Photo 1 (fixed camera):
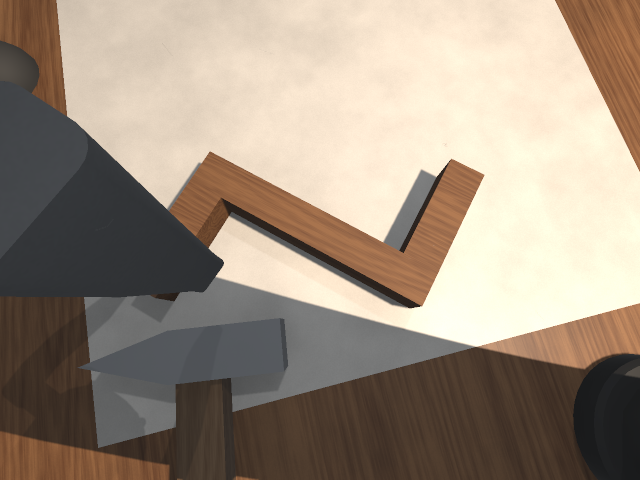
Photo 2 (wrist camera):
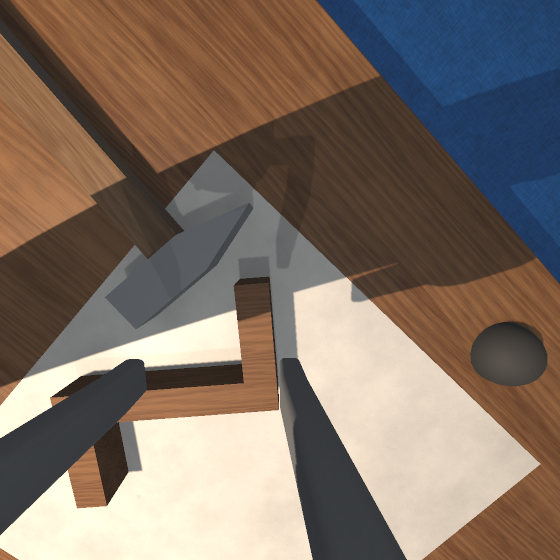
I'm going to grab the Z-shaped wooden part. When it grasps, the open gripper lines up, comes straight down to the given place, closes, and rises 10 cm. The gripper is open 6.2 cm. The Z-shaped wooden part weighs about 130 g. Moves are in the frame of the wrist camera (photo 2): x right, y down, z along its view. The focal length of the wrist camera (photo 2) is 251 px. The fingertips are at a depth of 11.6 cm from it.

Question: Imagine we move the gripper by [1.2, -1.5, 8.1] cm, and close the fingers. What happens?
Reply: It's held firmly, and lifts cleanly.
